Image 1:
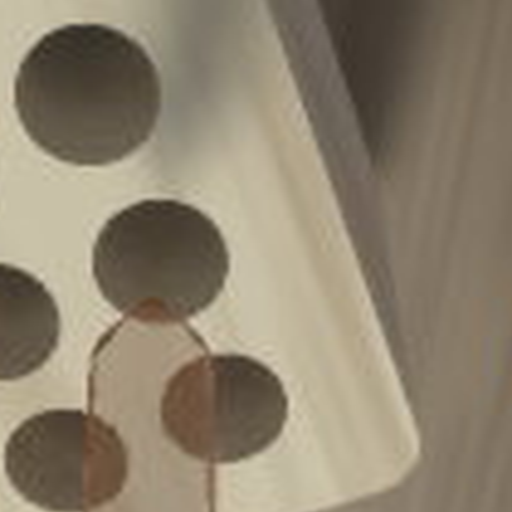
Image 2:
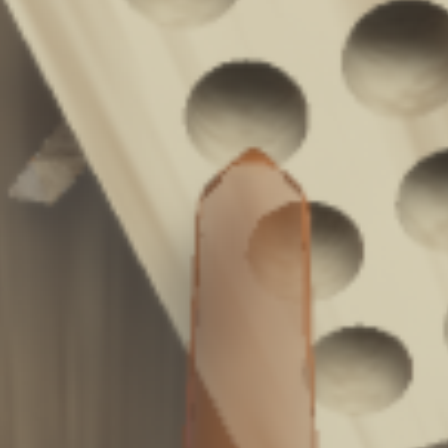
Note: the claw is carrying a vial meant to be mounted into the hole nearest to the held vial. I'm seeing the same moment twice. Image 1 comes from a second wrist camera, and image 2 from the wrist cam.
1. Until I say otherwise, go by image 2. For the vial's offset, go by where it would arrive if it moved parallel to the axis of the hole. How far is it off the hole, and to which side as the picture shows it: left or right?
1 mm to the right
